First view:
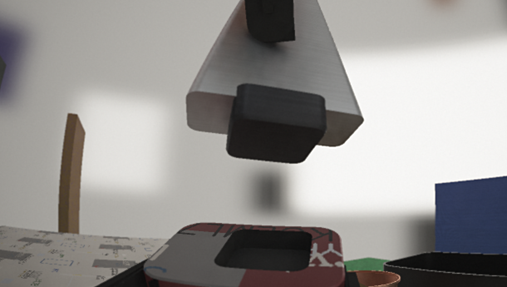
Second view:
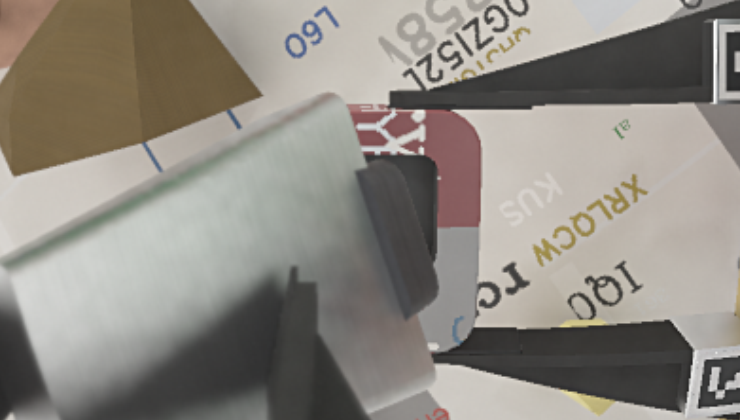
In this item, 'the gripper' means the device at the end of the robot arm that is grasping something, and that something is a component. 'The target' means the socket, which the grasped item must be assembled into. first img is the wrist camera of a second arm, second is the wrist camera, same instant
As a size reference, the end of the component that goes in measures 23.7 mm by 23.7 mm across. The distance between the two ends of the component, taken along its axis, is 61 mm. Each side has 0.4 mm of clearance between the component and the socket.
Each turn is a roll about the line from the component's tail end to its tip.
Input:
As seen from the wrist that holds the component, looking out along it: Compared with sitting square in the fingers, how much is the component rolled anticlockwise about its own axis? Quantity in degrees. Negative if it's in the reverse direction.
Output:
22

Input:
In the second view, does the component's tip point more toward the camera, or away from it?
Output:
away

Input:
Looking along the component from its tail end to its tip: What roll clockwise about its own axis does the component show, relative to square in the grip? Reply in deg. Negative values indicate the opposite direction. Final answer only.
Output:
-22

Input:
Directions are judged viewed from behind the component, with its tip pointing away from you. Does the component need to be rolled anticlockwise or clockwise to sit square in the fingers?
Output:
clockwise

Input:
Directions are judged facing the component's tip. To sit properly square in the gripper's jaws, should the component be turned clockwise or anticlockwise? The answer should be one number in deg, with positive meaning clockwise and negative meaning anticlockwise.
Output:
-22
